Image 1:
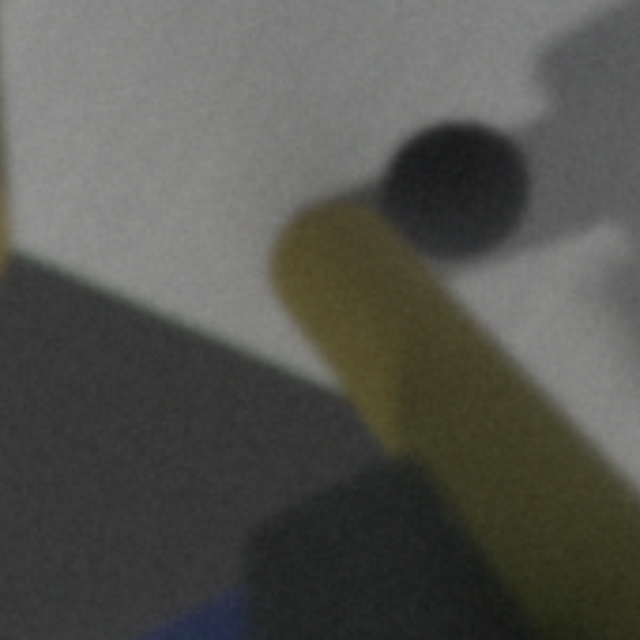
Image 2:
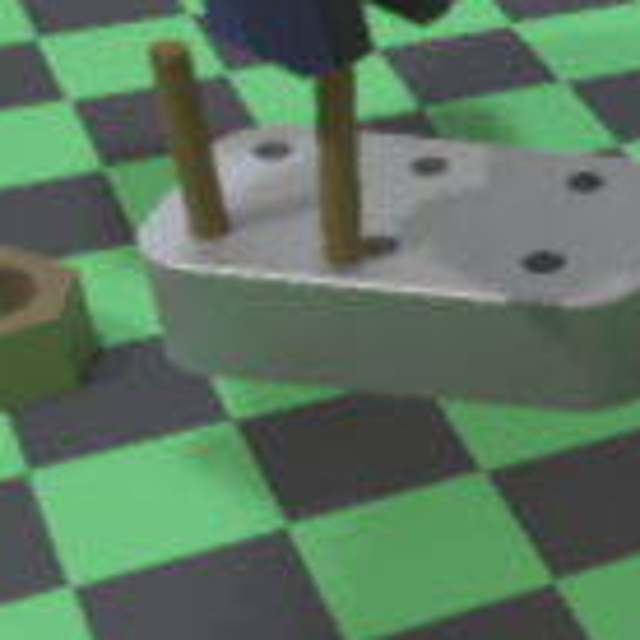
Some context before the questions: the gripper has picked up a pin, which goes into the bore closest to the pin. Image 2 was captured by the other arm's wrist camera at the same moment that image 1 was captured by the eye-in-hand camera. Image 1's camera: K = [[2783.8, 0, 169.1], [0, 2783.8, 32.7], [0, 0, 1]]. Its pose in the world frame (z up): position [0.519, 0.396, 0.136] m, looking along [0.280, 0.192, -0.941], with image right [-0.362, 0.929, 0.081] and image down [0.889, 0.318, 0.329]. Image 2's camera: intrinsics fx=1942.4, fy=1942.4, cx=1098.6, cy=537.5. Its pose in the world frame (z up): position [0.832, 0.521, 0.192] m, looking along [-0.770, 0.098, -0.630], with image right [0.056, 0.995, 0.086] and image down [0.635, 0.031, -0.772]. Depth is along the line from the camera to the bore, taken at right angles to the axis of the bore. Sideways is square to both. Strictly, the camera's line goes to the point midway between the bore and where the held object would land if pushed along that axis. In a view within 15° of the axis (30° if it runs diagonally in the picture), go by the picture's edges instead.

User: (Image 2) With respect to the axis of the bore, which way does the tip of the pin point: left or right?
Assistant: left

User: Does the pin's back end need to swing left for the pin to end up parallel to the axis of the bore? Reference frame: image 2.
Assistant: yes

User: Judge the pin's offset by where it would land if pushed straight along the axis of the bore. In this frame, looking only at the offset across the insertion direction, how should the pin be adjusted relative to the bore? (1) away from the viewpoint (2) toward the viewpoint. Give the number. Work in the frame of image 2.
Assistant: 1

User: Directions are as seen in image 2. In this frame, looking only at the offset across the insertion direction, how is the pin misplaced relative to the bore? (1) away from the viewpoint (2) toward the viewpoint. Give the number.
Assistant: 2

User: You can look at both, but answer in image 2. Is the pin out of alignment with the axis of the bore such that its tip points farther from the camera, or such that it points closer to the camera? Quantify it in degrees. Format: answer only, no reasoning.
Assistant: 6 degrees closer

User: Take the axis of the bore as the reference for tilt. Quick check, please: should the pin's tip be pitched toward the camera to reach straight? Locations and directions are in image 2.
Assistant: No

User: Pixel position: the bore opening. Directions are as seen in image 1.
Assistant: (455, 191)

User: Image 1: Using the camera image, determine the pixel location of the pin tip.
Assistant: (334, 265)

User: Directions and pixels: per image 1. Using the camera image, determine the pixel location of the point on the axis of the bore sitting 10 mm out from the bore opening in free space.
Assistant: (497, 282)

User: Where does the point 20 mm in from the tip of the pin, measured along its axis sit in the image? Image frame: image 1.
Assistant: (468, 424)

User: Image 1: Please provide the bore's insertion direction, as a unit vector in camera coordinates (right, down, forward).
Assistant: [-0.08, -0.33, 0.94]

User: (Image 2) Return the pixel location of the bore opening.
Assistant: (377, 246)

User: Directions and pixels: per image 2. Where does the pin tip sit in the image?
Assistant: (343, 257)

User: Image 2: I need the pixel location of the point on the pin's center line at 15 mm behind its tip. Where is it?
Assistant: (338, 168)

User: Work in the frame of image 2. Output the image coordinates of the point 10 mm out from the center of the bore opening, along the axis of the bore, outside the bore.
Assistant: (367, 191)

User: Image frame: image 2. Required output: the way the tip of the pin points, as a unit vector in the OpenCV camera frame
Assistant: [-0.15, 0.85, 0.51]

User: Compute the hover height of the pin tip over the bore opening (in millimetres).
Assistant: 0.6

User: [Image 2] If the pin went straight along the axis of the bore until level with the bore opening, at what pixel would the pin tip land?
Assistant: (343, 261)

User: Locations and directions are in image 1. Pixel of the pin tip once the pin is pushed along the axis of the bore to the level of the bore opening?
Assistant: (332, 259)

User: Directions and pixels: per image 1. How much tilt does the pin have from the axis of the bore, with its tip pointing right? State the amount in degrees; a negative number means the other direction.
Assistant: -9
